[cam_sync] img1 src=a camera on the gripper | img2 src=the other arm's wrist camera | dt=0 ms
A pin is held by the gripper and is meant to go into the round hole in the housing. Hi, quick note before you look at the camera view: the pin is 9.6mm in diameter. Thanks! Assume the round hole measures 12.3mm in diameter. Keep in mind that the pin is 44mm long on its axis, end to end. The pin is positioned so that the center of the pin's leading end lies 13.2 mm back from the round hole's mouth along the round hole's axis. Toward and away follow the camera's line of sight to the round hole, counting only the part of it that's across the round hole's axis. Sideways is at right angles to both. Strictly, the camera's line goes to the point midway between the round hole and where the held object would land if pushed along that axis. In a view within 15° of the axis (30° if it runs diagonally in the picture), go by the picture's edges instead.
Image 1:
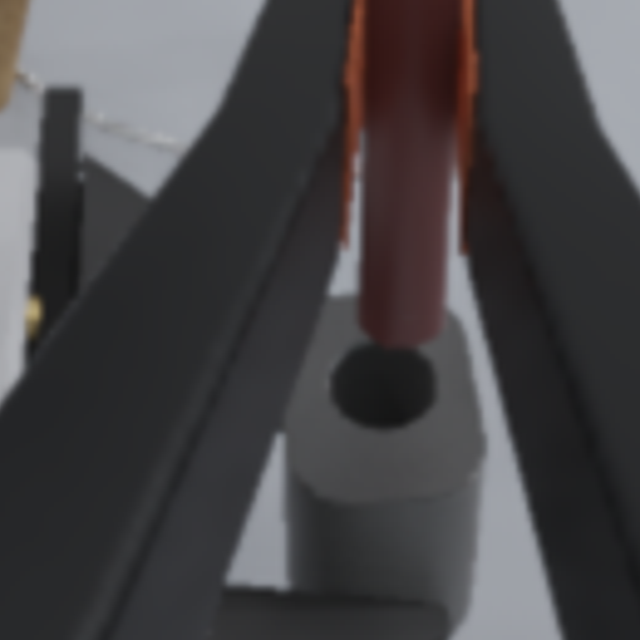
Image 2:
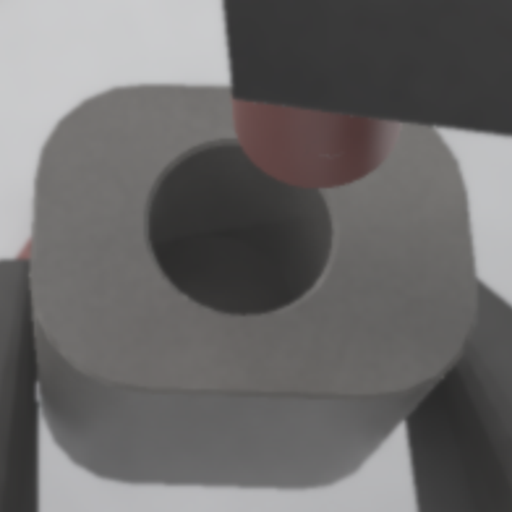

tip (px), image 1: [401, 320]
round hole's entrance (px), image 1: [382, 382]
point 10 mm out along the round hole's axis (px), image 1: [385, 321]
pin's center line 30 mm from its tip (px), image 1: [410, 79]
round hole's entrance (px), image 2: [240, 225]
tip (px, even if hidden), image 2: [316, 117]
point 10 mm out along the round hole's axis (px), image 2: [260, 161]
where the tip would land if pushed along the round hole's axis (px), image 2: [283, 207]
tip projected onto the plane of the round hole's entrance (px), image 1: [397, 402]
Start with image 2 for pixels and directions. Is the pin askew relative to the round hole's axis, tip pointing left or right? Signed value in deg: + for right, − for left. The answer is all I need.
+8
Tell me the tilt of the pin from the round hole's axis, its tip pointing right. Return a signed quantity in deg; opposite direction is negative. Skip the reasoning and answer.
+8
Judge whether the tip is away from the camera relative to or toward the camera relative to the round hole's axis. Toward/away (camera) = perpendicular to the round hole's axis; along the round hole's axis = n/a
away
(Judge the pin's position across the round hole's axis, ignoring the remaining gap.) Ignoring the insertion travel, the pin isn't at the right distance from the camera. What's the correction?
Bring it closer to the camera.
